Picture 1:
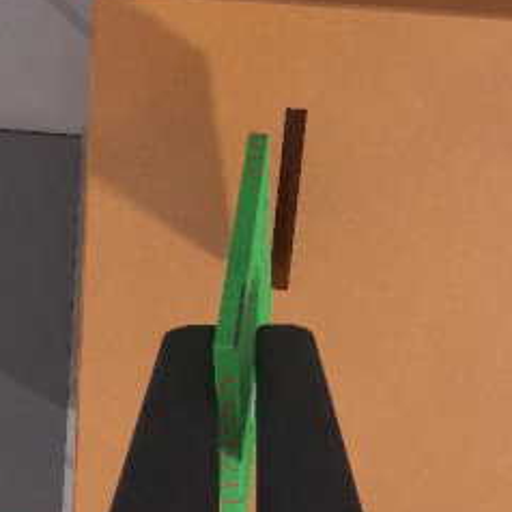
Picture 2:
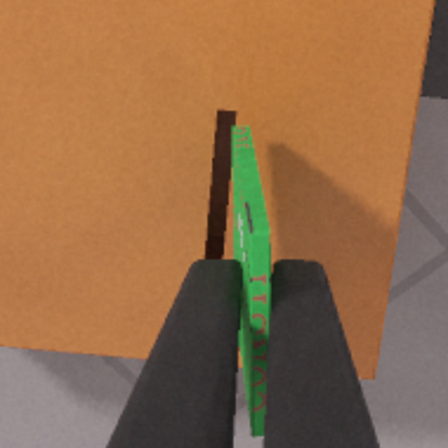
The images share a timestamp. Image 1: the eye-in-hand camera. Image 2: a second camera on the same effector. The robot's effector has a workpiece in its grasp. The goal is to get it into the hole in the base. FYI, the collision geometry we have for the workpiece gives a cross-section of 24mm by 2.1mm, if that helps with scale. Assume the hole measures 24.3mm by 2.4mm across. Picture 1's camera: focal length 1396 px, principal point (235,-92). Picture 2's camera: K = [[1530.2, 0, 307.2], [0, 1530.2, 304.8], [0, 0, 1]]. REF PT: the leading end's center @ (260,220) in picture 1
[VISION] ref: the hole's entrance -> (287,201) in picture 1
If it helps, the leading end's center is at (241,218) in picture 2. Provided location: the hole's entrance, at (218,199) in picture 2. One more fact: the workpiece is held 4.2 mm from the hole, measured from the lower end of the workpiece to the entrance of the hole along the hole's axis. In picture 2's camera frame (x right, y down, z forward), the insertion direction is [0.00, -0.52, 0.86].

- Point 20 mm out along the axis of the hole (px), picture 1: (292,313)
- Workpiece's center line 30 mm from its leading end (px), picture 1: (231,430)
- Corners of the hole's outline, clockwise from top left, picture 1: (285,107), (307,109), (288,290), (267,289)
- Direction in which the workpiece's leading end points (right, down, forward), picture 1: [0.11, -0.44, 0.89]
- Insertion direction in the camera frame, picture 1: [0.01, -0.37, 0.93]
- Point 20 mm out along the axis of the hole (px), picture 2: (210,280)
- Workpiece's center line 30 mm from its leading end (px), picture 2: (259,329)
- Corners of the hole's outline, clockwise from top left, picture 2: (216,109), (236,111), (220,283), (202,282)
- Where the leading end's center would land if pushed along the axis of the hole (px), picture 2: (243,202)
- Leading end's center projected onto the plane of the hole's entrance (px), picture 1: (260,199)
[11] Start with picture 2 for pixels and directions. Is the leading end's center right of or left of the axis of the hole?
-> Right
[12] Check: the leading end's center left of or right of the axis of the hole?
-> Right
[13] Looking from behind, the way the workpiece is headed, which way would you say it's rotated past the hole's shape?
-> Counterclockwise.
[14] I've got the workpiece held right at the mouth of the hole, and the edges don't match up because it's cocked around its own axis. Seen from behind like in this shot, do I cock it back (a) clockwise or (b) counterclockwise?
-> a
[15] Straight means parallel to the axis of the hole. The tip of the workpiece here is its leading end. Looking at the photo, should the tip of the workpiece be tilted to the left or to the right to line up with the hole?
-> To the right.
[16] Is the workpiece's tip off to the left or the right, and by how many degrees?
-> The left, 5°
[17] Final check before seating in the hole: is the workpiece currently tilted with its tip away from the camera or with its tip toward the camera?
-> It is tilted with its tip 5° away from the camera.
